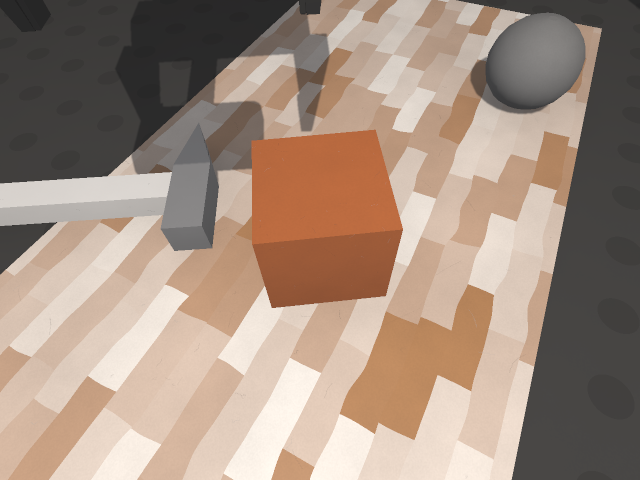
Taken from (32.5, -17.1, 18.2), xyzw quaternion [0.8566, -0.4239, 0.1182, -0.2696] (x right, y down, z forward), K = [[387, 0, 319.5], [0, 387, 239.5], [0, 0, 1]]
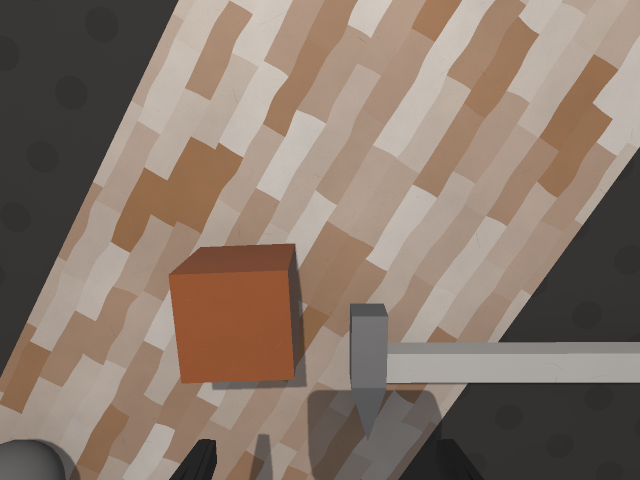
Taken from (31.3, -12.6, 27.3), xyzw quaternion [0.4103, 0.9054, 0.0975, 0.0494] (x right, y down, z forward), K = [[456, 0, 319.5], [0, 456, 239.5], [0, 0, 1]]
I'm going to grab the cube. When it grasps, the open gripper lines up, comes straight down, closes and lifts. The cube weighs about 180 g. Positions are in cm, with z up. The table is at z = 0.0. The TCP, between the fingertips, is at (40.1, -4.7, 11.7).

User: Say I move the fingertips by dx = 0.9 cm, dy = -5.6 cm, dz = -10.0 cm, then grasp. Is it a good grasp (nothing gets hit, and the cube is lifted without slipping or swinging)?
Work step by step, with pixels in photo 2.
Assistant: Open fingertips: (171, 291) and (316, 291)
Their height above the table: 1.8 cm
Way in: clear.
The fingers overlap it by 4.1 cm from their tips.
Width at the pads: 5.8 cm
Once gripped, the pads press on it head-on.
Weight: about 180 g
Center of mass: (243, 307), 0.6 cm horizontally from the middle of where it's gripped
The pads can hold that.
Answer: Yes.

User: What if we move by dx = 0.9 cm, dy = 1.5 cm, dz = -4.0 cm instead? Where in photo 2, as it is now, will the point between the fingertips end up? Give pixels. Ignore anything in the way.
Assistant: (337, 426)

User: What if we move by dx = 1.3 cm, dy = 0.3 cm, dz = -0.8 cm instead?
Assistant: (311, 463)
